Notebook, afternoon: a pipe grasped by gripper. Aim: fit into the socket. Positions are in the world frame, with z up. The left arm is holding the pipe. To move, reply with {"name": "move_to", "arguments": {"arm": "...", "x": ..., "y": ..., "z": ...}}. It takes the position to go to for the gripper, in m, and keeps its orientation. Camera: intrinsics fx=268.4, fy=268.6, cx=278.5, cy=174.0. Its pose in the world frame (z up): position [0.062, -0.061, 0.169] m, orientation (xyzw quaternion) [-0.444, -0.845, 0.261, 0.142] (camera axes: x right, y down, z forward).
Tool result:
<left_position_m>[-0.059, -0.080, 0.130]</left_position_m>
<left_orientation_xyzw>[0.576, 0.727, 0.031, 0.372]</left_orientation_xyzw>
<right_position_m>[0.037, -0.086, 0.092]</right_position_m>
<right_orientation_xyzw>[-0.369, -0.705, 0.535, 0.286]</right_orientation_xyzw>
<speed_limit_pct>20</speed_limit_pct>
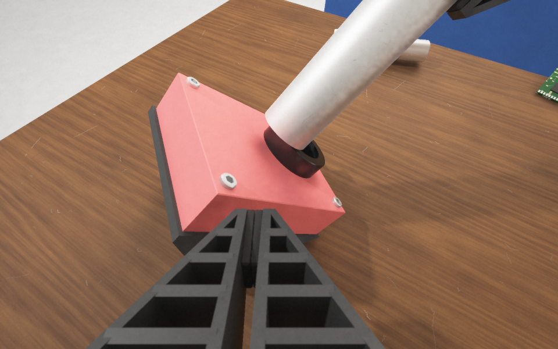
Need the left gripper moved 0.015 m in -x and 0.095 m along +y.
{"name": "move_to", "arguments": {"arm": "left", "x": -0.074, "y": 0.015, "z": 0.130}}
